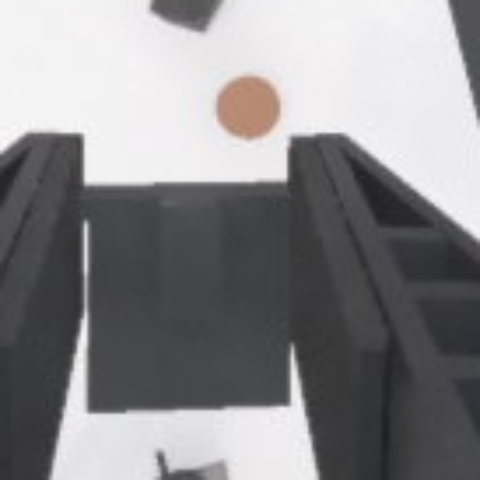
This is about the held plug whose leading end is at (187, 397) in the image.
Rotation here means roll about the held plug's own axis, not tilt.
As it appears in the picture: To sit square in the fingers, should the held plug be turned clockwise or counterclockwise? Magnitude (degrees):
4° clockwise
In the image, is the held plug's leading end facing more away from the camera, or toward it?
Away
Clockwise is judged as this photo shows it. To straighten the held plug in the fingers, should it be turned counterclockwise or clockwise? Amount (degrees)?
4° clockwise
